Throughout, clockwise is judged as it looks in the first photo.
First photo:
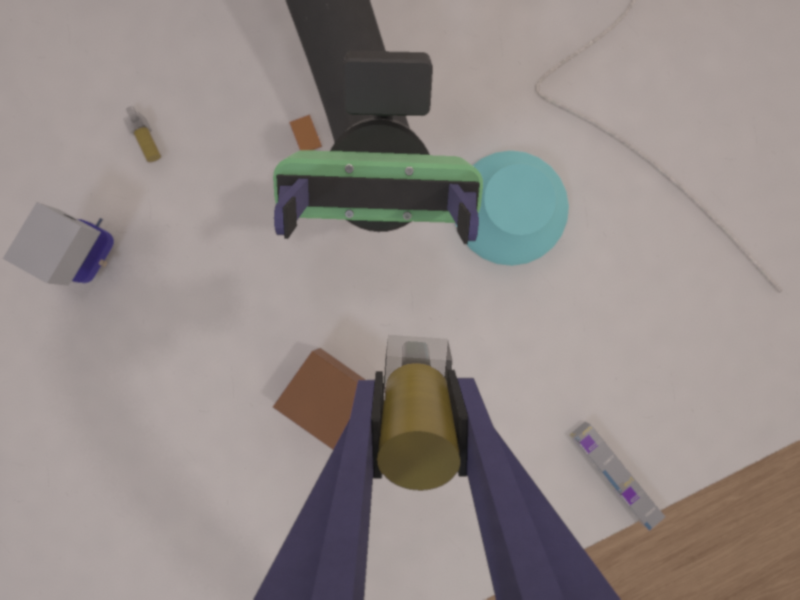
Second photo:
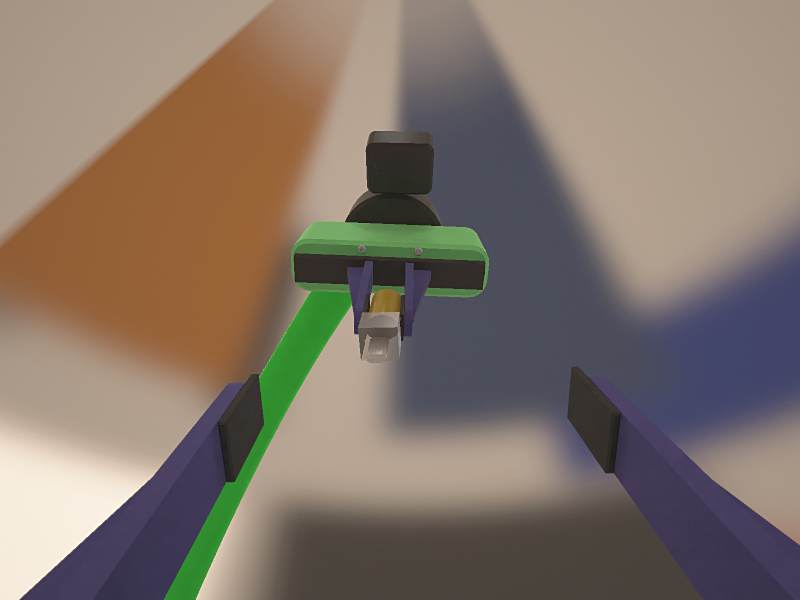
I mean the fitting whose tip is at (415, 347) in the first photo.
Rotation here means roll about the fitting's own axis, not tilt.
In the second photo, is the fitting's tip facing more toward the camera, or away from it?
toward
